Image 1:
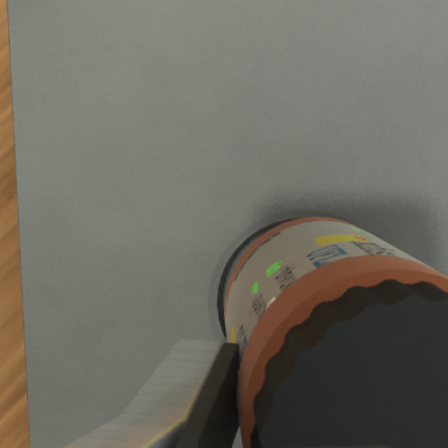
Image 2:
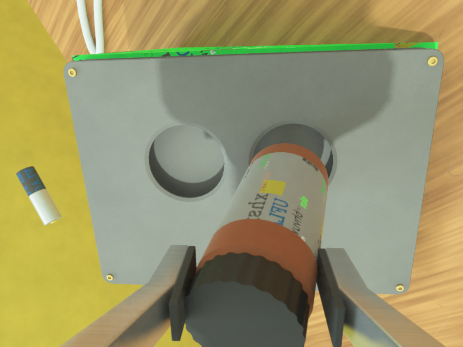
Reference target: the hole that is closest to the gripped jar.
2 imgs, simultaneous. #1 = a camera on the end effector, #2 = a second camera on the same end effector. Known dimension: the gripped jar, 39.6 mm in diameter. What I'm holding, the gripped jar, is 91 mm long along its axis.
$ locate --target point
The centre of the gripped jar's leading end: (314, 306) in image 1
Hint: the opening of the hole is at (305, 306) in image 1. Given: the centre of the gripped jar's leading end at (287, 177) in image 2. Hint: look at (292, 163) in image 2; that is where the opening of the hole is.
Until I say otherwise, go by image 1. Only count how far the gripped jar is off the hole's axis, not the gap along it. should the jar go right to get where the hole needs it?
no
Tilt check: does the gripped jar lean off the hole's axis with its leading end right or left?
Left
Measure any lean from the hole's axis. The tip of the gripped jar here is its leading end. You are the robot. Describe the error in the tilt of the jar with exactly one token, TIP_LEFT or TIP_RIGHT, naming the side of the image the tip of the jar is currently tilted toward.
TIP_LEFT
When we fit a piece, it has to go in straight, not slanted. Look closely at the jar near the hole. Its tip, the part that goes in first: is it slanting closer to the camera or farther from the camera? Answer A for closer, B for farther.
B
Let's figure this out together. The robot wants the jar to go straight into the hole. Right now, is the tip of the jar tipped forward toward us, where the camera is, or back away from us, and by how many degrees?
Back away from us, 10.0 degrees.
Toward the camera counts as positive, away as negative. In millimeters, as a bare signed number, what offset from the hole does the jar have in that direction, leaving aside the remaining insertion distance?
4.3
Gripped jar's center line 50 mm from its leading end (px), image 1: (356, 367)
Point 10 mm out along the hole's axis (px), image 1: (303, 322)
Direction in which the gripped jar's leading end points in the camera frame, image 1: [-0.11, 0.04, 0.99]
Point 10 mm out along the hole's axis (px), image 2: (293, 169)
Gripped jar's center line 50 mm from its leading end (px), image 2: (267, 241)
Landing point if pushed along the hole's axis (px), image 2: (287, 170)
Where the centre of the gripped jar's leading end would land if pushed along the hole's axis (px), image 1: (316, 290)
